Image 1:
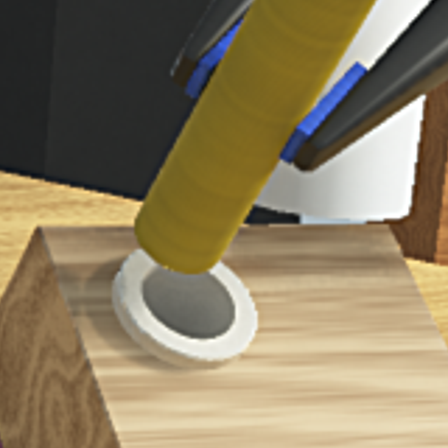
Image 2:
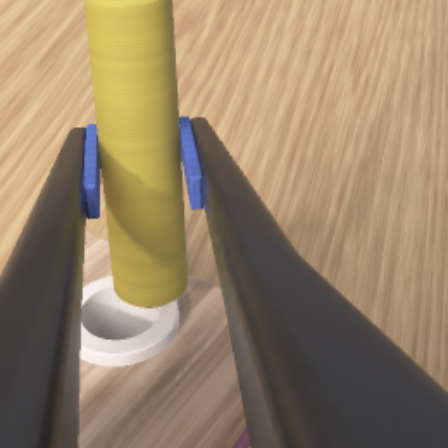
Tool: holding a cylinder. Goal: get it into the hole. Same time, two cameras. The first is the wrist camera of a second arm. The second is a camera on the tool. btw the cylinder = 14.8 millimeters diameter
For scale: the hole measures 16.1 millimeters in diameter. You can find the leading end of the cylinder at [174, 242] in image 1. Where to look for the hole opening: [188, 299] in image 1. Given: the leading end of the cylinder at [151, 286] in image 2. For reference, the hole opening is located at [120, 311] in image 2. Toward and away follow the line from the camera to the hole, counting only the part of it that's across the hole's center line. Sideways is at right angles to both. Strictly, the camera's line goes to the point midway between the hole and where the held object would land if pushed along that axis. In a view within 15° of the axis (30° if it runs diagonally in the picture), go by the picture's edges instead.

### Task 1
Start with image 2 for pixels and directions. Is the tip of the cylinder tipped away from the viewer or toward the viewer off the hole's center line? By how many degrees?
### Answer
0°

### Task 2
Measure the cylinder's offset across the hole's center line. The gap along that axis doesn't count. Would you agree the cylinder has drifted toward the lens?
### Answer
Yes

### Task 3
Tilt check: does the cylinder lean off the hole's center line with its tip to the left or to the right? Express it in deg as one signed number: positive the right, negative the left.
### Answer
0
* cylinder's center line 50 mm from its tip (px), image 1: [310, 7]
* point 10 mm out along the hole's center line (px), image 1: [213, 258]
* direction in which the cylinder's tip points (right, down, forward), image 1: [-0.31, 0.58, 0.75]
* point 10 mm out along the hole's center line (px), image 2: [116, 270]
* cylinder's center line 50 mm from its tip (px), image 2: [132, 50]
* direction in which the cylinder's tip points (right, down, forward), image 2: [0.05, 0.92, 0.38]
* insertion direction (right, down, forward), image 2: [0.05, 0.92, 0.38]
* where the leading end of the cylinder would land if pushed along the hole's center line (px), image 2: [153, 313]
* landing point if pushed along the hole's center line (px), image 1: [159, 269]
